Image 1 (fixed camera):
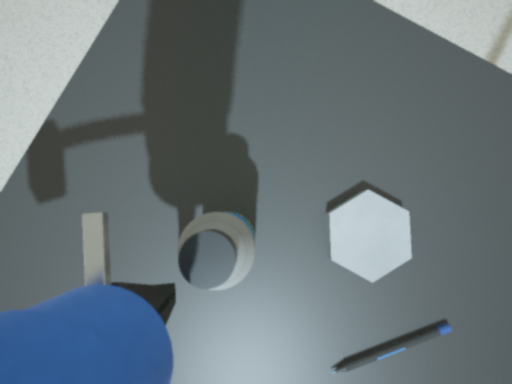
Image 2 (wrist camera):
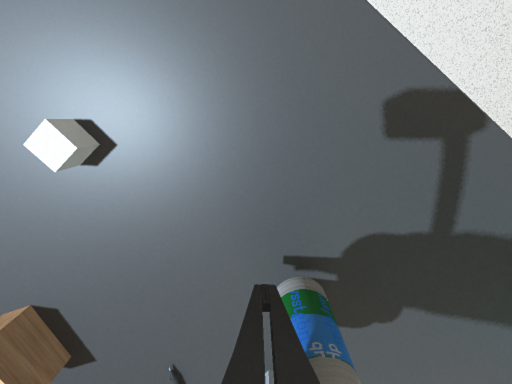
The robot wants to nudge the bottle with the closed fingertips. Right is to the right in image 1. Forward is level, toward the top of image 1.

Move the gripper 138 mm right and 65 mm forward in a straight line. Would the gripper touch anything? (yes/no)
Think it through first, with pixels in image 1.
Path of the gripper's tip: (171, 292) to (356, 204)
Height above the table: 37 mm to 37 mm
After 18 mm, a finger hits the bottle at (184, 271).
Answer: yes
